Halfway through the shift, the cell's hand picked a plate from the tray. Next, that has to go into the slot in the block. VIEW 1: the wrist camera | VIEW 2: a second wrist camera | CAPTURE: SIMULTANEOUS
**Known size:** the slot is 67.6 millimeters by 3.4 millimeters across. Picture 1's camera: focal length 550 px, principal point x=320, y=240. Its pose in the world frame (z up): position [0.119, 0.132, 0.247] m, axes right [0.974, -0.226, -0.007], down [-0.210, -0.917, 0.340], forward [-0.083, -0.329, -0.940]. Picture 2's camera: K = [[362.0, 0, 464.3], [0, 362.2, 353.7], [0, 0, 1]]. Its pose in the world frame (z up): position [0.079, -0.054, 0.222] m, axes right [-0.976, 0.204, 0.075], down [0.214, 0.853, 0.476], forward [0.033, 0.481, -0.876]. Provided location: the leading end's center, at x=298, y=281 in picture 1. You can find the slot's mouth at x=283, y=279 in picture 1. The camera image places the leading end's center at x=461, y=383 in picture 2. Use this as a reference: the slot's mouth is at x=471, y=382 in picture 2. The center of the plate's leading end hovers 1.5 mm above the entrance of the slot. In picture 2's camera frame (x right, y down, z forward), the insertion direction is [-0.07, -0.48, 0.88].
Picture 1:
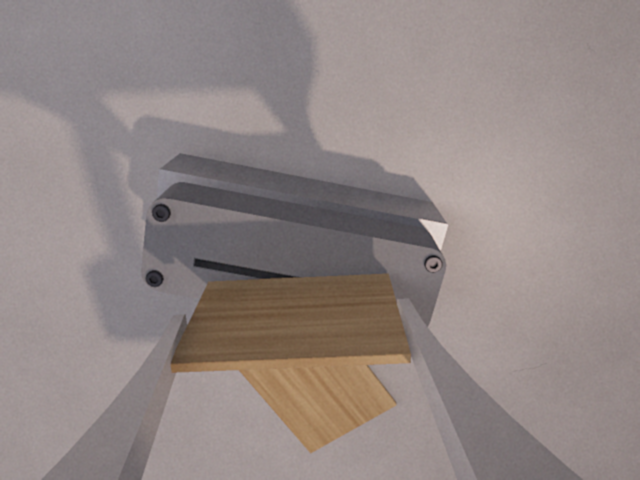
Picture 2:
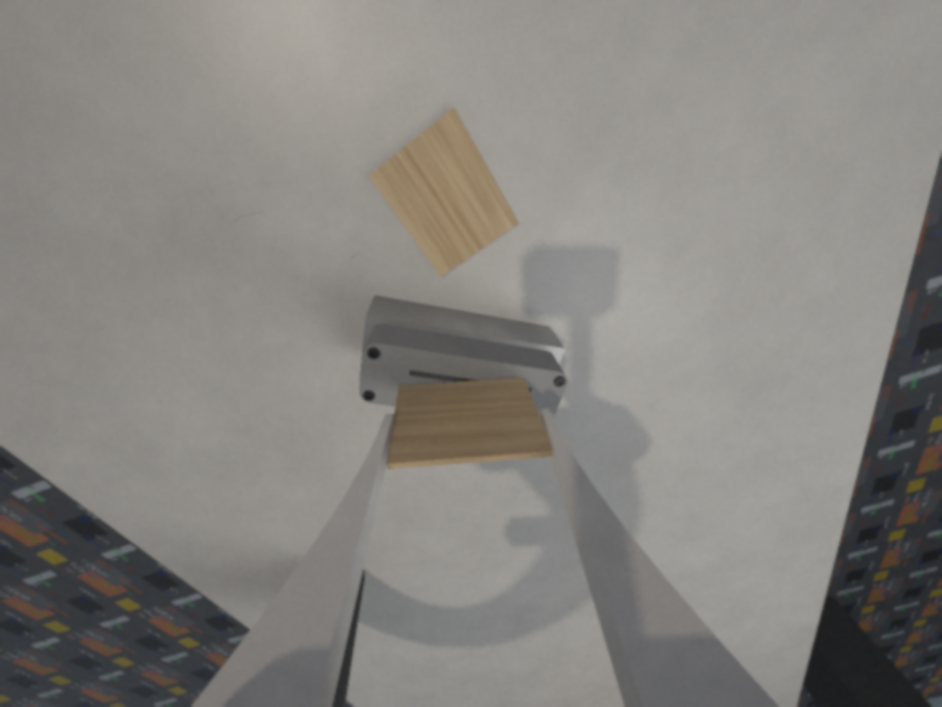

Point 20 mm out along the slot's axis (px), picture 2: x=475, y=404
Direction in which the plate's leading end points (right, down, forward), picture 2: [-0.07, -0.48, 0.88]
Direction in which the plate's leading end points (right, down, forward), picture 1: [0.01, -0.34, 0.94]
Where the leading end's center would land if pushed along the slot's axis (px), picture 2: x=461, y=382
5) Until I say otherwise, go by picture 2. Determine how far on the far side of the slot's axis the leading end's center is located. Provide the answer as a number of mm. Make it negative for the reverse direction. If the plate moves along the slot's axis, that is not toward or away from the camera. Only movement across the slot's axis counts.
-1
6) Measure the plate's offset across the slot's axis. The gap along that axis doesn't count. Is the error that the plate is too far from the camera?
No
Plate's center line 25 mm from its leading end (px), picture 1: x=295, y=312
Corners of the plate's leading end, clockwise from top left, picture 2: x=398, y=385, x=523, y=377, x=523, y=381, x=399, y=390
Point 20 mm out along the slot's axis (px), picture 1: x=279, y=302
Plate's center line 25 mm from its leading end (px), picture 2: x=465, y=412
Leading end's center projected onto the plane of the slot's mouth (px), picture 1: x=298, y=279
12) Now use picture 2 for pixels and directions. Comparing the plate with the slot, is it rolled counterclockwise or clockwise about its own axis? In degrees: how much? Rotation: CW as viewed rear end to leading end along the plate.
14.1° counterclockwise
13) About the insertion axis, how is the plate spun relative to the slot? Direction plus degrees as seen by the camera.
CCW 14.1°
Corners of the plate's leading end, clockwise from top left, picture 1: x=208, y=281, x=388, y=273, x=388, y=280, x=209, y=288
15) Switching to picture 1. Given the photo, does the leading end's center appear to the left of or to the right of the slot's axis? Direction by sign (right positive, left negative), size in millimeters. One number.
6
